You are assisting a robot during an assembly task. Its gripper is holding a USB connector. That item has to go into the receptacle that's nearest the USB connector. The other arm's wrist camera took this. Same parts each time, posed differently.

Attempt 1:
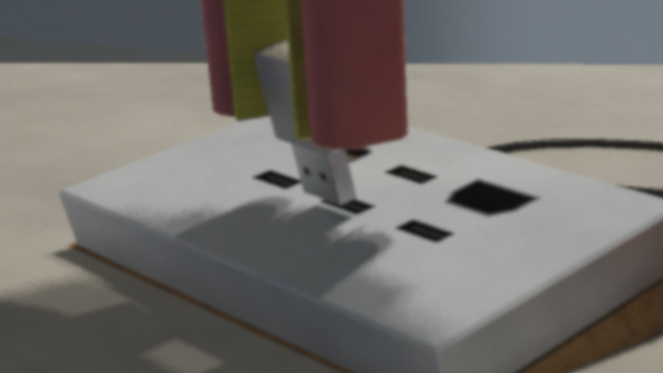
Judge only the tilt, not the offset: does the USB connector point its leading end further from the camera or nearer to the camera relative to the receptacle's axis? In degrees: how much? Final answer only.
further, 1°
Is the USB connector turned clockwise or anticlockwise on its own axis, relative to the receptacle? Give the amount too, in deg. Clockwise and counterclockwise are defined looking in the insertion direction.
0°
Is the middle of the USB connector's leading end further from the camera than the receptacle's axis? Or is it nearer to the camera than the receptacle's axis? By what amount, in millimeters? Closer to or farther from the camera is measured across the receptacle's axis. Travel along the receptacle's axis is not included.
nearer, 1.9 mm

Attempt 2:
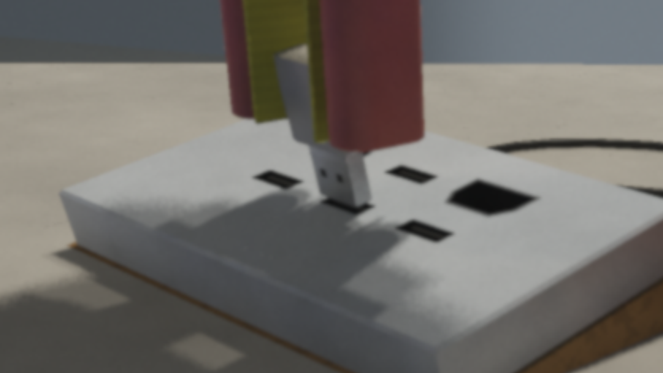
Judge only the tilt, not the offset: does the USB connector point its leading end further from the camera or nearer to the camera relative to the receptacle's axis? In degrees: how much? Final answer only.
0°
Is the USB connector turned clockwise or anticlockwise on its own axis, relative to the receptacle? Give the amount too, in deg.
0°
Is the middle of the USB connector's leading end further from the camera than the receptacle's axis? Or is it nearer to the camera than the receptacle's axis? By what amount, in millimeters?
0.0 mm

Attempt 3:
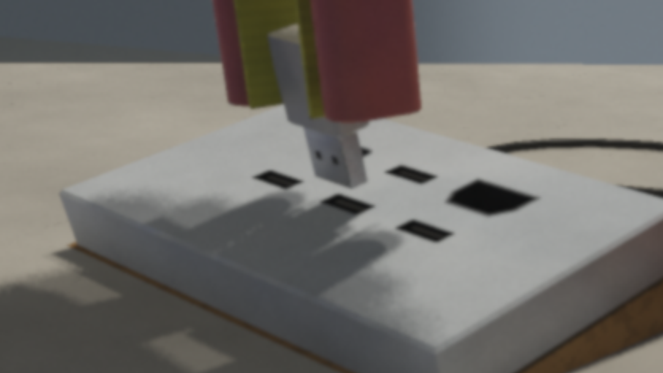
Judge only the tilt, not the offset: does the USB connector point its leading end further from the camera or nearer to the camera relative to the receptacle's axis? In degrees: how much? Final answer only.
0°
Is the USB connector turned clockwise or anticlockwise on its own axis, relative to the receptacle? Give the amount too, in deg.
0°
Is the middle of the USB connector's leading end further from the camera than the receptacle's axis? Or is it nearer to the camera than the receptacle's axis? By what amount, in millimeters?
further, 0.1 mm

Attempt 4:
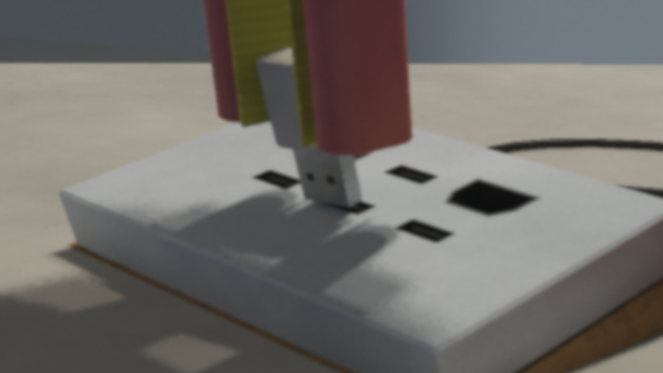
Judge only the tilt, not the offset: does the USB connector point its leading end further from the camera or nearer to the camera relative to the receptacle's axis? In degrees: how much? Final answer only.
0°
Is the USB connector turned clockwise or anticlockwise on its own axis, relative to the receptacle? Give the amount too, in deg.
anticlockwise, 13°

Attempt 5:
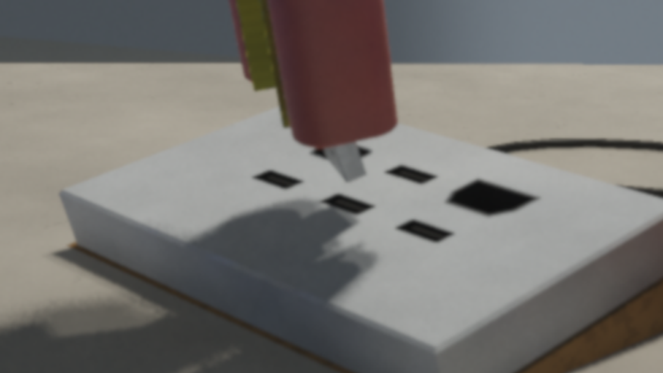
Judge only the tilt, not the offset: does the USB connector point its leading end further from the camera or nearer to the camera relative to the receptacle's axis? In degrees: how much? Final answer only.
further, 7°
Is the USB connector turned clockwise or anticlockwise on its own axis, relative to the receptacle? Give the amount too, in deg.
clockwise, 21°
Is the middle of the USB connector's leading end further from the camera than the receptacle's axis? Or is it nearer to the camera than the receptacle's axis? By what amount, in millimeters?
nearer, 1.3 mm

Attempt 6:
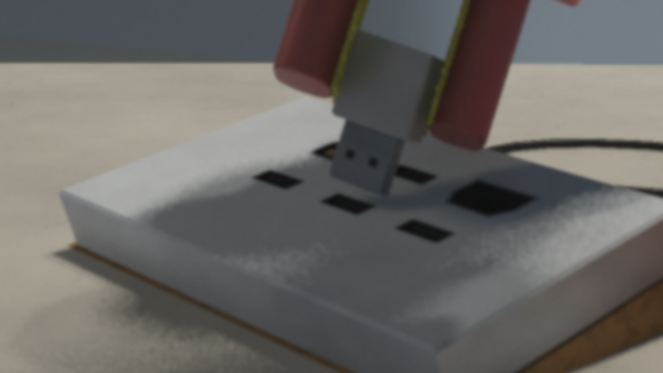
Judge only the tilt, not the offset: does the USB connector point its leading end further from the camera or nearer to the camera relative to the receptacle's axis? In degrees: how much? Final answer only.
nearer, 18°
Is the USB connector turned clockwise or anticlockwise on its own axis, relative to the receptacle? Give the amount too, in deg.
anticlockwise, 23°
